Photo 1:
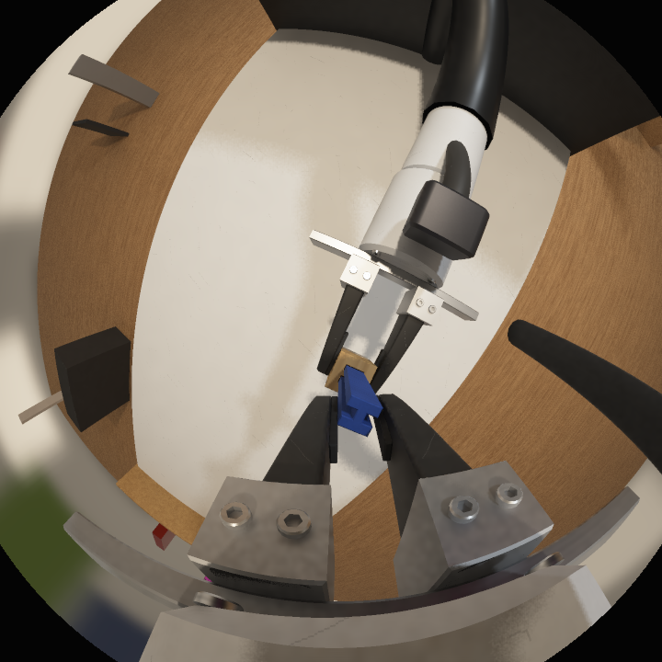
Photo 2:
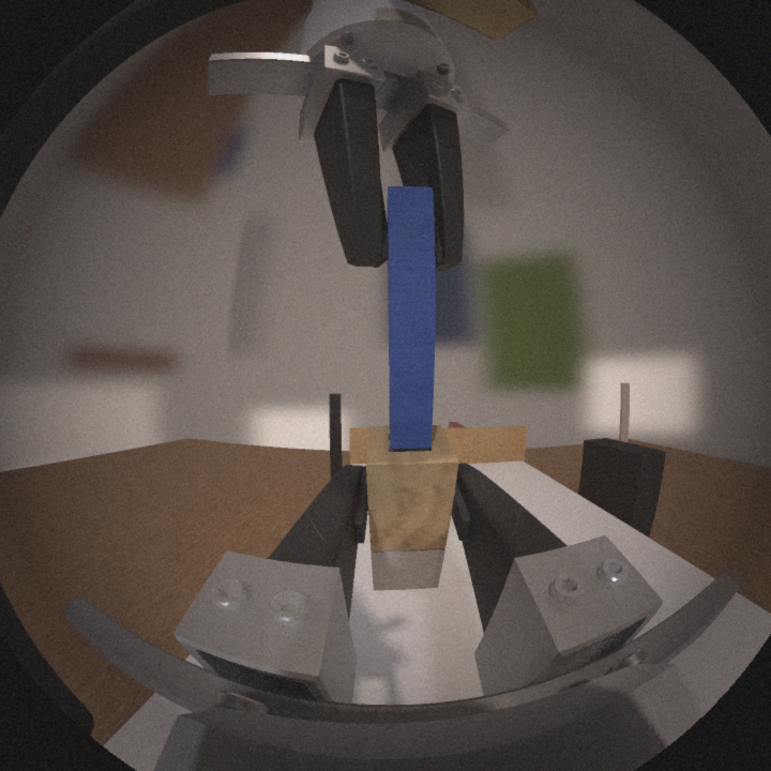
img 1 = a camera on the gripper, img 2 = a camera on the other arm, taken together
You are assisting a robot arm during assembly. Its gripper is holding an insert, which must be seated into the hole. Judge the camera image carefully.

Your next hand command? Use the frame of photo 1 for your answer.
It's lined up and straight, so guide it straight in.
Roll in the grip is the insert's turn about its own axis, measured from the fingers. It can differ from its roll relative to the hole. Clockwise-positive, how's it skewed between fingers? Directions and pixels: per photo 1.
+25.7°
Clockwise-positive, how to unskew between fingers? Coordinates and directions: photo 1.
-25.7°
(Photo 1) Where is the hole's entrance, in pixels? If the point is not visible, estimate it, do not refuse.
(351, 377)
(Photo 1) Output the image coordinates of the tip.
(351, 377)
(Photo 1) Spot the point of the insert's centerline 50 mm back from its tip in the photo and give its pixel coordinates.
(356, 403)
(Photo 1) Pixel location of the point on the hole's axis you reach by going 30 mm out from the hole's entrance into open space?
(353, 389)
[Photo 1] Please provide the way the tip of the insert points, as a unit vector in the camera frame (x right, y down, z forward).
[0.04, 0.00, 1.00]
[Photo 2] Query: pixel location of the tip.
(409, 440)
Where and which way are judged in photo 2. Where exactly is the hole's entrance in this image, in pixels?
(409, 441)
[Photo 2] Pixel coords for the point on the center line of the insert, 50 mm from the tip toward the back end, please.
(409, 247)
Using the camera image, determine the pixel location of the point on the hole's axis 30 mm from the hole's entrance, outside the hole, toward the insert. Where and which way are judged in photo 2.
(411, 329)
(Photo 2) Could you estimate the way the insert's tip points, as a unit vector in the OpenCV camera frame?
[0.01, 0.96, 0.27]
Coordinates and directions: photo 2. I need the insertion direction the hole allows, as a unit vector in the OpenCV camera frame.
[0.01, 0.96, 0.27]
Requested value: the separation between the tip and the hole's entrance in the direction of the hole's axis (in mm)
0 mm
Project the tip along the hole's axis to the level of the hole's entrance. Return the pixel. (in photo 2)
(409, 441)
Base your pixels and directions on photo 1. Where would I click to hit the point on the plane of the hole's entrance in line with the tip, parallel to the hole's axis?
(351, 377)
